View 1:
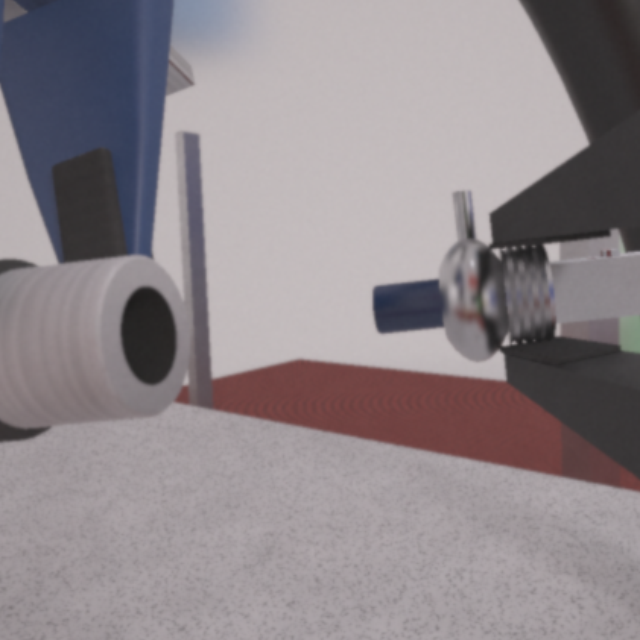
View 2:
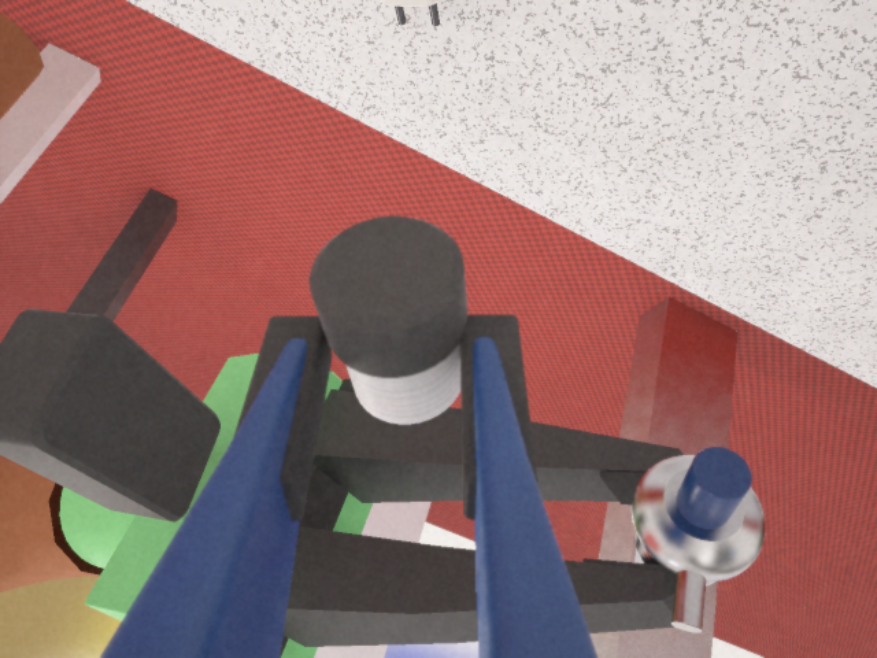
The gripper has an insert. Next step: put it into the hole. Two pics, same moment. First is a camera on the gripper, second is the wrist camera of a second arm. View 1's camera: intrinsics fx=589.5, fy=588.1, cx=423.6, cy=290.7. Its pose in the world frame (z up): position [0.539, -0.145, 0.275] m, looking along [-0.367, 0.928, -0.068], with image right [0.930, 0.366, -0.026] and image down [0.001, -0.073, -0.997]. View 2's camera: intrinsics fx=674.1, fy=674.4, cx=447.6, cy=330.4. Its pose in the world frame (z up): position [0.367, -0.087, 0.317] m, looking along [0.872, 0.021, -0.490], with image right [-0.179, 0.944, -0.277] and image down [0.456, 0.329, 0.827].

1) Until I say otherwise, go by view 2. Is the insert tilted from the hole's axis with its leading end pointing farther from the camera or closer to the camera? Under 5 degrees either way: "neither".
neither
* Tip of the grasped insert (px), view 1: (377, 309)
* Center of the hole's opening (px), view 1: (151, 335)
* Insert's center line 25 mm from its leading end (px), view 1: (489, 297)
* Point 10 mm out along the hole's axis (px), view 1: (227, 327)
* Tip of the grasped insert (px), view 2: (722, 471)
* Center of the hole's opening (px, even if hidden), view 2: (409, 376)
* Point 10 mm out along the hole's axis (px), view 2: (414, 404)
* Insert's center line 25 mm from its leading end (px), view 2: (693, 521)
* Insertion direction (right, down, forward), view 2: [-0.07, -0.60, -0.80]
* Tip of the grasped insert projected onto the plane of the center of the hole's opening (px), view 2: (749, 425)
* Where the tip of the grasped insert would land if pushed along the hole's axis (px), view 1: (298, 318)
